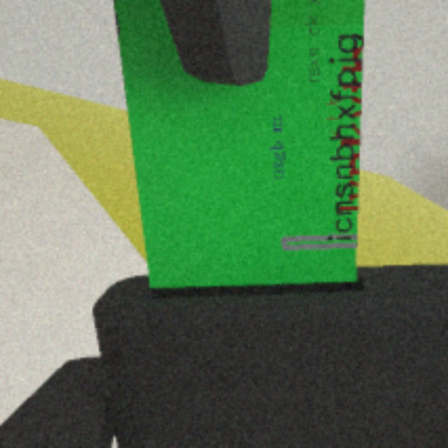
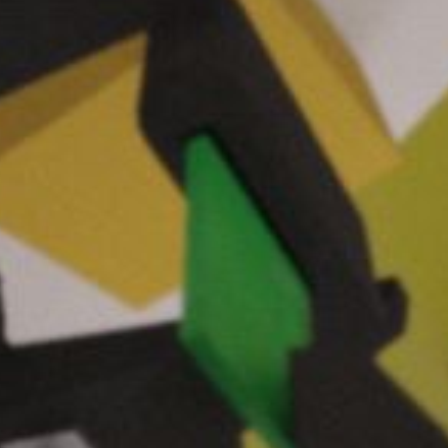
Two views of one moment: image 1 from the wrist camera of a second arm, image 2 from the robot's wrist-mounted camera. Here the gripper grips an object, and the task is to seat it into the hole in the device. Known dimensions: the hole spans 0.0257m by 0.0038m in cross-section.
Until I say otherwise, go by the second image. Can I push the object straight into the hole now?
Yes. It's lined up and straight, so push it straight in.
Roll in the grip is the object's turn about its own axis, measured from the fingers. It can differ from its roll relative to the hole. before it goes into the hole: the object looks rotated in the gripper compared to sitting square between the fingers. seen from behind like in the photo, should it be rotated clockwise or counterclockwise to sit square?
clockwise
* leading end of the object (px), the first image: (252, 282)
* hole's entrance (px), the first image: (256, 287)
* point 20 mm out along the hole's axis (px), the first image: (247, 113)
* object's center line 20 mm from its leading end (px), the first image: (244, 106)
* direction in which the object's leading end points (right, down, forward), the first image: [0.04, 0.88, 0.47]
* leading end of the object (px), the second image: (250, 220)
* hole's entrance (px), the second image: (252, 219)
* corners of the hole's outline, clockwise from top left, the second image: (179, 139), (210, 123), (316, 290), (288, 302)
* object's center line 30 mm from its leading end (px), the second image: (259, 407)
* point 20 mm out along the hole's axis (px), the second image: (256, 332)
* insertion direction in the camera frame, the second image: [-0.02, -0.65, 0.76]
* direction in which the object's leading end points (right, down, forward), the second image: [-0.02, -0.65, 0.76]
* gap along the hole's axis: 0.7 mm
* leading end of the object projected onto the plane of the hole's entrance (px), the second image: (250, 216)
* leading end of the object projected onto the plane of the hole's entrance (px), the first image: (253, 287)
